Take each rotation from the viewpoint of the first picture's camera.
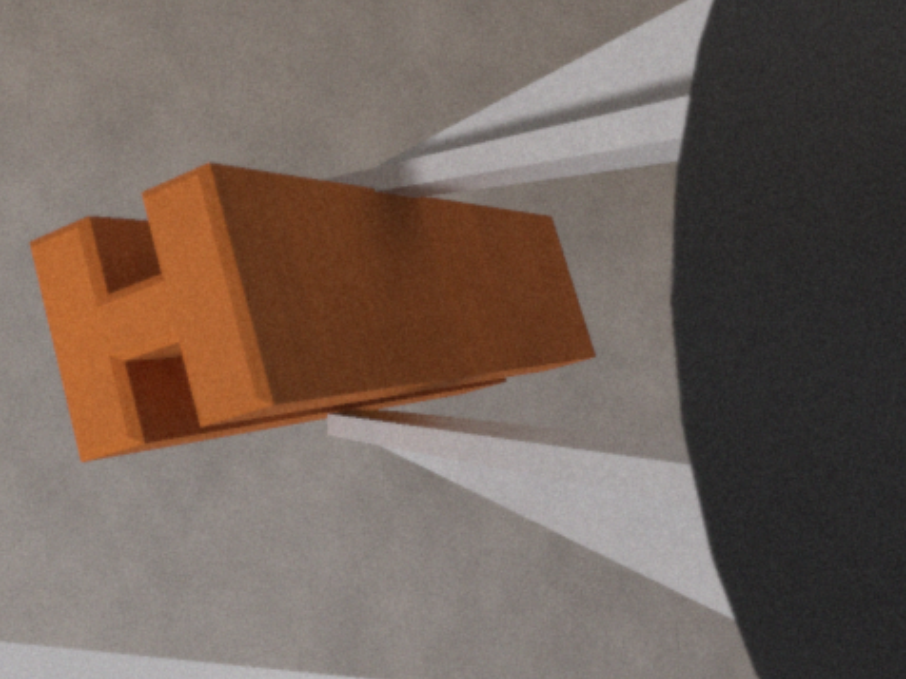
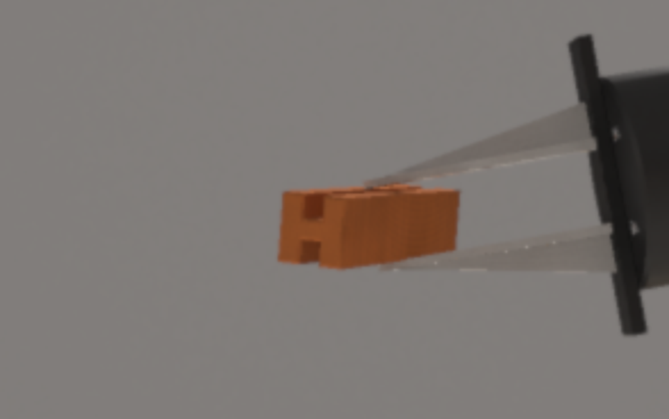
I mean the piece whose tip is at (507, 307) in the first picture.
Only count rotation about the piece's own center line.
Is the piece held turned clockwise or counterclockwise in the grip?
counterclockwise

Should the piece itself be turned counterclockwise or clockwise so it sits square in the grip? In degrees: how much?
clockwise, 16°
